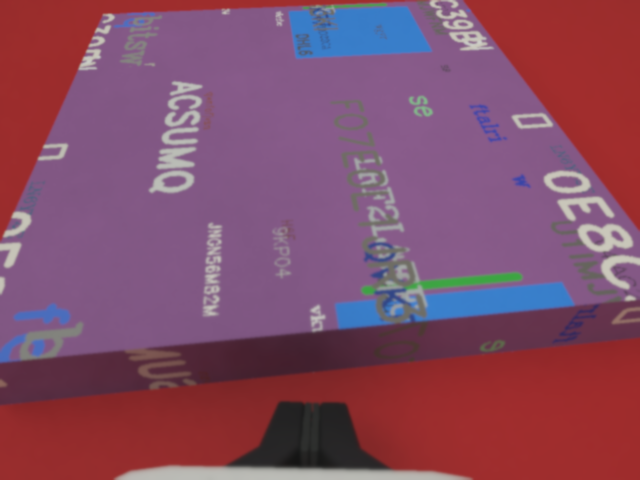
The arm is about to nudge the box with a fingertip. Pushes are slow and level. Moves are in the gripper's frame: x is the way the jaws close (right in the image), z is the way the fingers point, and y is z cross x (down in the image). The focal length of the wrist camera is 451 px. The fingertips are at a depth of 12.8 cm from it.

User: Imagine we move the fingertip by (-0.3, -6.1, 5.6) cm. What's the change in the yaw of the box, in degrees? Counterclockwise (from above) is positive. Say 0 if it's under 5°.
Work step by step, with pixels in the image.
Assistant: The push goes from (312, 418) to (310, 209).
In the image, it goes mostly up.
The center of mass is at (305, 136). Projected to the push's height, it's at (305, 144).
The push's line passes through the center of mass.
Pushing up, through the center of mass, slides it with almost no turn.
Answer: 0
